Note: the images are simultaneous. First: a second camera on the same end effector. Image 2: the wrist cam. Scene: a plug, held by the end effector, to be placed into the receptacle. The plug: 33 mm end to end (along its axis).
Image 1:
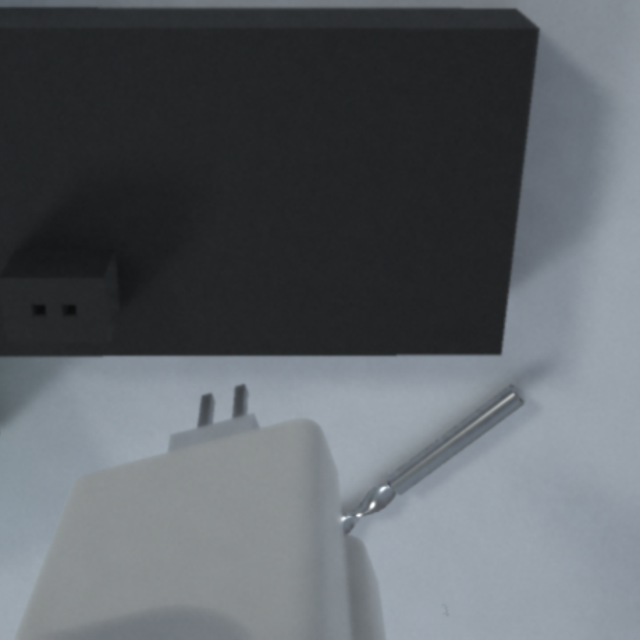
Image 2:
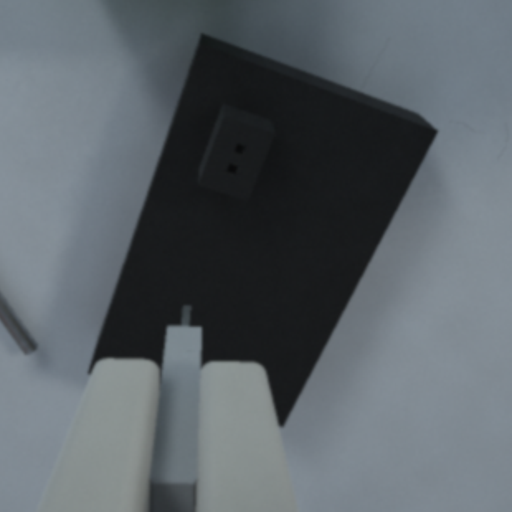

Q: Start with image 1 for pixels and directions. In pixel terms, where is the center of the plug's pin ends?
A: [224, 393]
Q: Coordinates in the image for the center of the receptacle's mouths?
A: [54, 310]
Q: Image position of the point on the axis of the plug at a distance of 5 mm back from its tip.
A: [221, 424]
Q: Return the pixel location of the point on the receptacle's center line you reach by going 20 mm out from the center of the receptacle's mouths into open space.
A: [6, 417]
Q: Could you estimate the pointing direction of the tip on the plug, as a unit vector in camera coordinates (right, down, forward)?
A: [-0.01, -0.41, 0.91]
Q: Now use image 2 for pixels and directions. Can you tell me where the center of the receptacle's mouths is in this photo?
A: [236, 159]
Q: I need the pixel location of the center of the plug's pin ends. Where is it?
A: [186, 318]
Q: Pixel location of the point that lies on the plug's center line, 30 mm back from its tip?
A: [174, 487]
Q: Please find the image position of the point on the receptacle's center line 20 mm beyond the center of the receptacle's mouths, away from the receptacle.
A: [241, 212]
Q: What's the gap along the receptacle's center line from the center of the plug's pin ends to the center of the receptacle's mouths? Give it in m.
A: 0.0155 m
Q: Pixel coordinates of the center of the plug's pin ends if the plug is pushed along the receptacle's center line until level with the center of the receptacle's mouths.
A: [190, 266]
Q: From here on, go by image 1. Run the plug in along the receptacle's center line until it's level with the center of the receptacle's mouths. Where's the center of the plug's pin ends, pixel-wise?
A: [232, 315]
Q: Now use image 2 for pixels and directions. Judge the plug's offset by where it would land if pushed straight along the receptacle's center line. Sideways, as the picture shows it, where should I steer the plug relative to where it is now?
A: Further right
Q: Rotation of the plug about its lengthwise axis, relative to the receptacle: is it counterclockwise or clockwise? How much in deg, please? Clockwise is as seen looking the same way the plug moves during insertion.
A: Counterclockwise, 18 deg
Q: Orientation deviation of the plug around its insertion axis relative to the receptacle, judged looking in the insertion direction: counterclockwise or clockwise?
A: counterclockwise
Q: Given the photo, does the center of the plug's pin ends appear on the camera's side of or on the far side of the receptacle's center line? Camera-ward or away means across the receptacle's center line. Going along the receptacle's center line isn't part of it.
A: Far side
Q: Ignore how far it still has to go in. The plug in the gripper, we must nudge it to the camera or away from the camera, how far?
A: To the camera, 19.0 mm.
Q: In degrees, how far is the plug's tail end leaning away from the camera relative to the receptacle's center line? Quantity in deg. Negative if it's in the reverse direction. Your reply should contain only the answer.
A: 0
